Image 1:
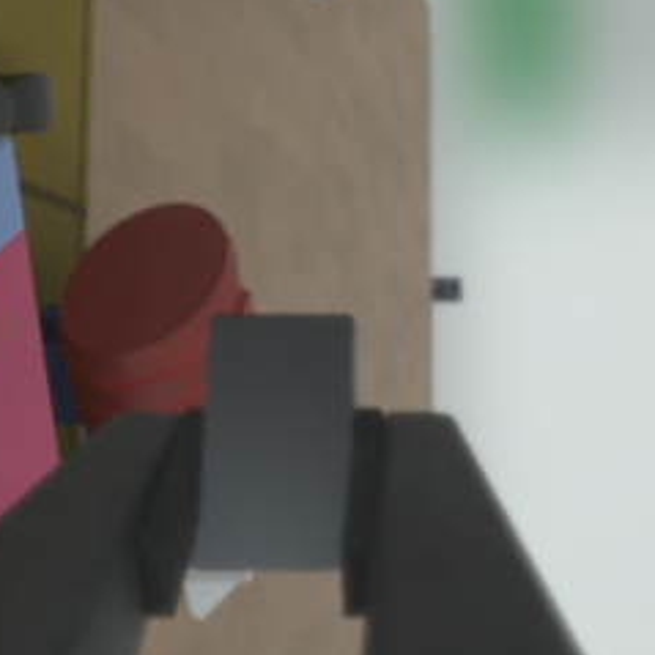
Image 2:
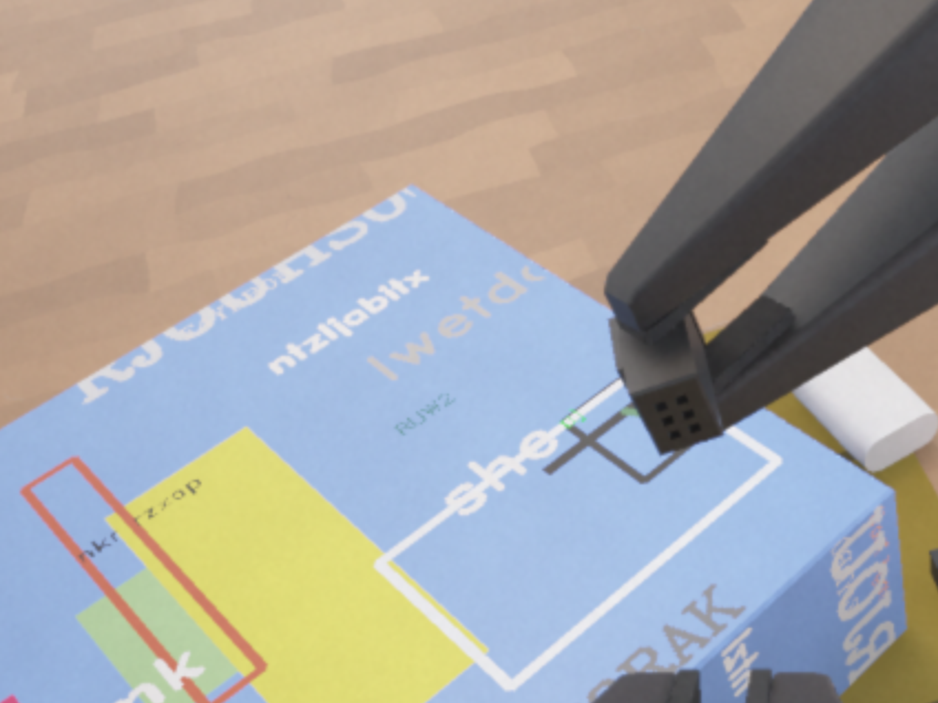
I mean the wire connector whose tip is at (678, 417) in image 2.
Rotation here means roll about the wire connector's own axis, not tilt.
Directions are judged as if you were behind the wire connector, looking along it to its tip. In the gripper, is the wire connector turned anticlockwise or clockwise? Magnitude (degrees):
0°
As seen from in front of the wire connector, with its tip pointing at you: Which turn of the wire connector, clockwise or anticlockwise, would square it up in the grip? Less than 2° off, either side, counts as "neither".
neither
